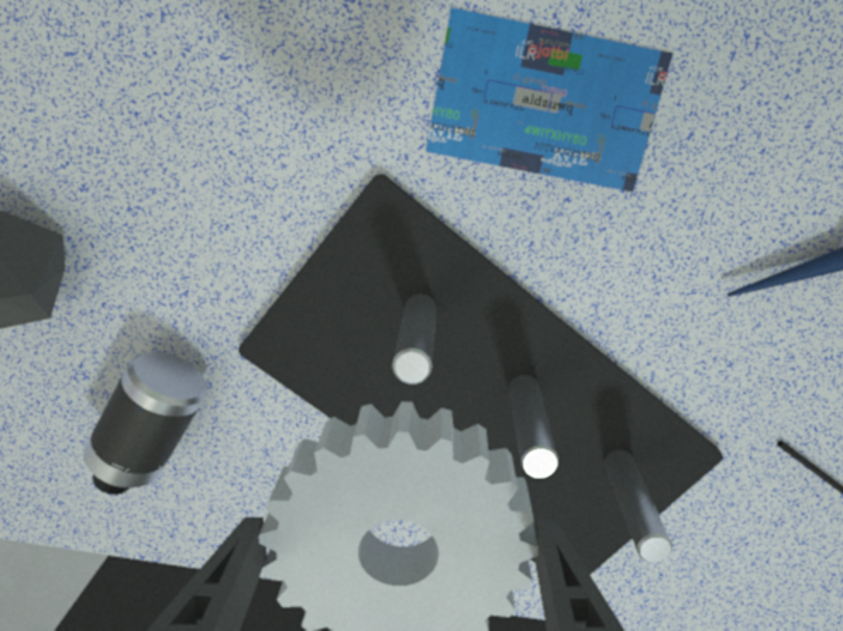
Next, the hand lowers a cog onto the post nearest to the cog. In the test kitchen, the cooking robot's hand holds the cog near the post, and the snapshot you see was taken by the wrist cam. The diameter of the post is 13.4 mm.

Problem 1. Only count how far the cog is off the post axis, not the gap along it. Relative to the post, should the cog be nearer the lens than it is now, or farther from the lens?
Farther

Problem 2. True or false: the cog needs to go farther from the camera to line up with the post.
True

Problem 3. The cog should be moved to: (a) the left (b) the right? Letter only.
a

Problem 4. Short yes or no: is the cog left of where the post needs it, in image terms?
No

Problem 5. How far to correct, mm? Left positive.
2.6 mm
